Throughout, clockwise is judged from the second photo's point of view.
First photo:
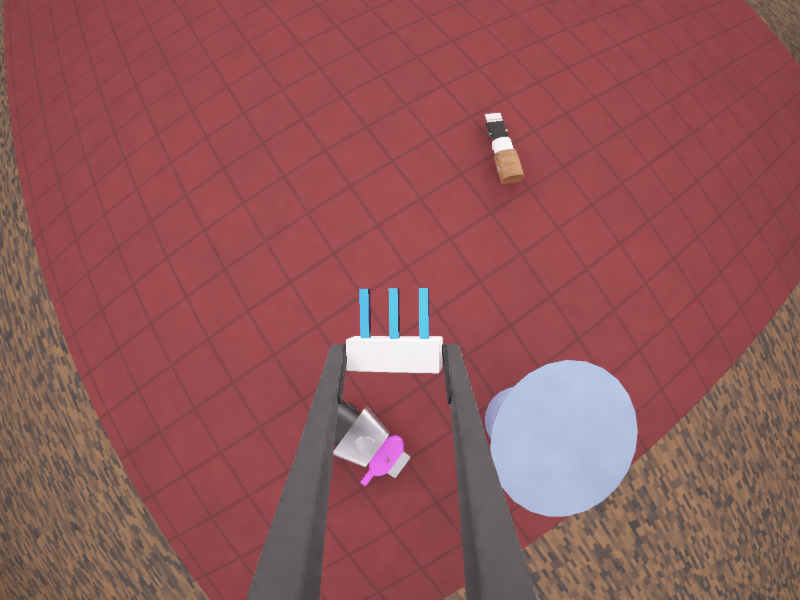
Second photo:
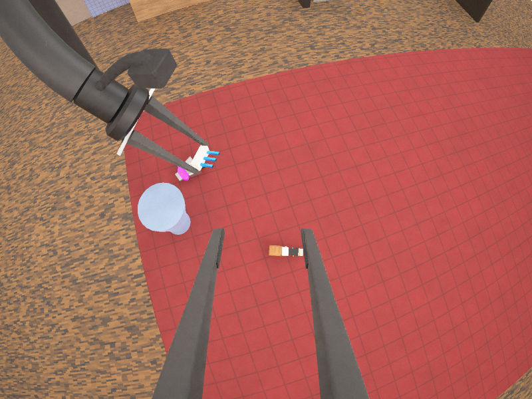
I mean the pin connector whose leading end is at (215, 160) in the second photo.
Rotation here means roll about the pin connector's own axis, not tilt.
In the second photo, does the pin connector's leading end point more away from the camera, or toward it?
Toward
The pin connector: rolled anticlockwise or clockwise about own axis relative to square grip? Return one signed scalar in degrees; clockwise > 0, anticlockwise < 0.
11
